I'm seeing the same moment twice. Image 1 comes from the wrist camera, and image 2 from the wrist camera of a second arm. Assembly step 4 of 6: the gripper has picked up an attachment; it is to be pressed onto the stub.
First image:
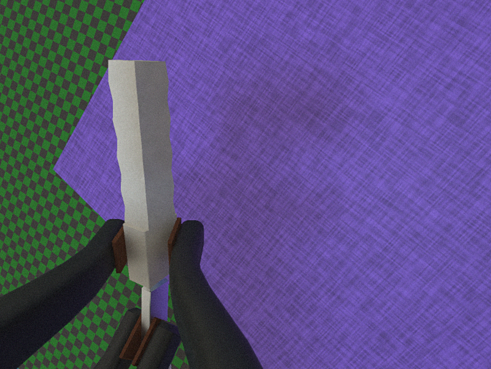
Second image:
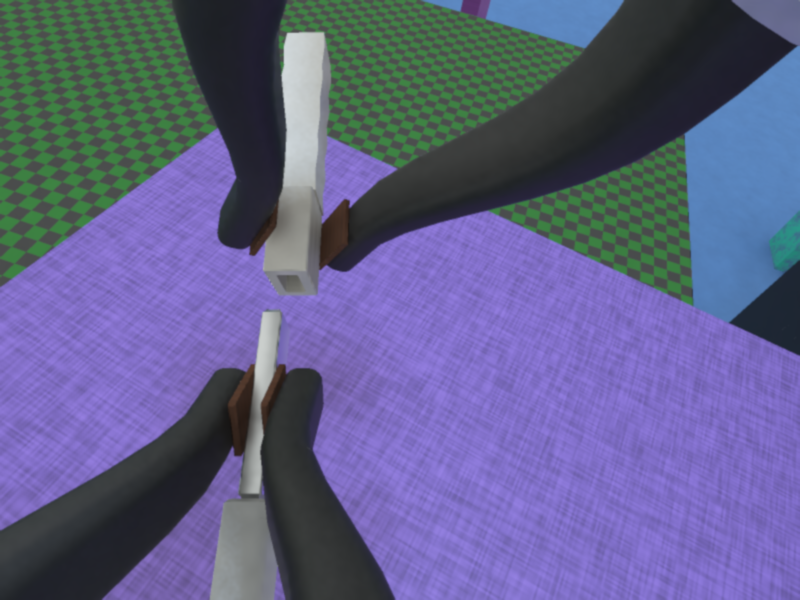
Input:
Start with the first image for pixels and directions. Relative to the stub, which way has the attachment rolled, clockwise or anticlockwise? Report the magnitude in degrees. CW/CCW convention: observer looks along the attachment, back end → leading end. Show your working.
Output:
Across its leading end, its midline runs from [138, 284] to [170, 262]
Matched to the stub, that would run from [139, 284] to [169, 262]
So it's rolled about 1° clockwise
So: clockwise, 1°
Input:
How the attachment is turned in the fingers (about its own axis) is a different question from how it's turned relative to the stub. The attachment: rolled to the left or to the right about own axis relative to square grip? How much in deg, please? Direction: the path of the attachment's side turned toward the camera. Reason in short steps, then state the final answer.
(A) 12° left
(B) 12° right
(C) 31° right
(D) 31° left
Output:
Across its leading end, its midline runs from [138, 284] to [170, 262]
Square in the fingers, that would run from [149, 286] to [160, 260]
So it's rolled about 31° to the left
So: D
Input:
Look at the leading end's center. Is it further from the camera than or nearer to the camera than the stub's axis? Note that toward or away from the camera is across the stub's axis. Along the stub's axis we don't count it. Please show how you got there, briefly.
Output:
The first image: leading end at [155, 272], stub at [155, 281]
The second image: leading end at [291, 283], stub at [277, 317]
Let g be the gap along the axis, d the offset away from the first image's camera, and s the offset to the right in the first image
s ≈ -0.1 mm
In the first image it looks 2.8 mm out along the axis: 0.86 g + 0.52 d = 2.8
In the second image it looks 7.6 mm out along the axis: 0.9 g - 0.38 d - 0.2 s = 7.6
Solving: g = 6.3 mm, d = -5.0 mm
So: nearer
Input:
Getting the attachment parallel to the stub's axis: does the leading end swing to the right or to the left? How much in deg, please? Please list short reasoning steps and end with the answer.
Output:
Leading end at [155, 272]
50 mm back along its center line: [142, 123]
If it were straight, that would be at [158, 121]
The difference has a component of 15.5 px to the left
At about 3.6 px/mm, that's 15.5 / 3.6 = 4.3 mm
Its back end leans asin(4.3 / 50) = 5° that way, so its leading end points to the right
So: left, 5°
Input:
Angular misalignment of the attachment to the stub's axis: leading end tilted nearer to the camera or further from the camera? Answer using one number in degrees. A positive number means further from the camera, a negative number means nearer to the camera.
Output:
5
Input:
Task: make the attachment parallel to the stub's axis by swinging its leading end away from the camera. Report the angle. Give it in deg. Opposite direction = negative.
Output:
-5
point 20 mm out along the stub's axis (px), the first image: [156, 228]
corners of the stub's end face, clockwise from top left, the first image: [143, 285], [160, 275], [166, 277], [150, 288]
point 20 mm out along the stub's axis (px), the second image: [286, 241]
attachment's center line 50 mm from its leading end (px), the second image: [305, 100]
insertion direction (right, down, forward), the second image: [0.00, 0.88, -0.47]
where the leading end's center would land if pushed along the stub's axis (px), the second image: [288, 309]
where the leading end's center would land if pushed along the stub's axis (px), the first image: [154, 289]
